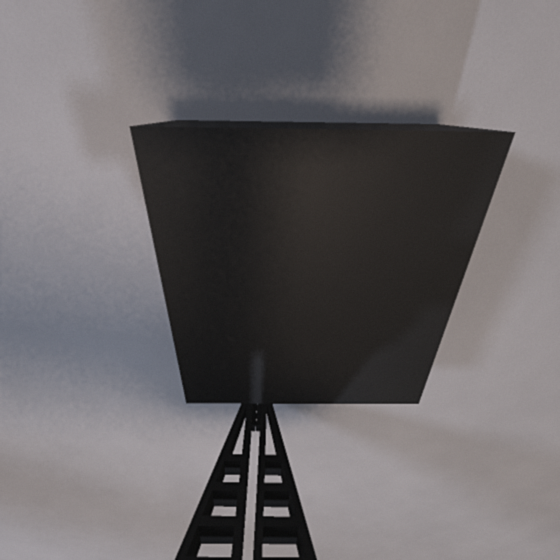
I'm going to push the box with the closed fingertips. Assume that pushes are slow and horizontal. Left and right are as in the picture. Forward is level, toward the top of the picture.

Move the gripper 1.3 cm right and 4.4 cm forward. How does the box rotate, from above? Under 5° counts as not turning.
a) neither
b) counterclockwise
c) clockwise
a

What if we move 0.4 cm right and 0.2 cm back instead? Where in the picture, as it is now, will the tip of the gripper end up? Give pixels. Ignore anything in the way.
[265, 402]
